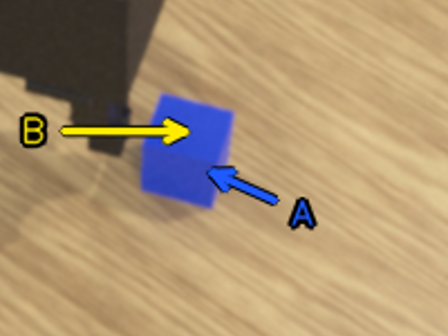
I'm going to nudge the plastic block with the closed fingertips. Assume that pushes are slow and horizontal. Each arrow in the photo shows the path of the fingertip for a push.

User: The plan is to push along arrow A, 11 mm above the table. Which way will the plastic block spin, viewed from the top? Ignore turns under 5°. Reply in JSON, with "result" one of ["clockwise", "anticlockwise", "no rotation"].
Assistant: {"result": "no rotation"}

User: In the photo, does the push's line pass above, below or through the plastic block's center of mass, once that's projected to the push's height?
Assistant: Through it

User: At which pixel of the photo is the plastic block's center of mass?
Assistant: (186, 151)

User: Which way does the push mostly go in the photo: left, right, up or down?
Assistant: left

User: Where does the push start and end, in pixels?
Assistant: From (274, 200) to (212, 172)
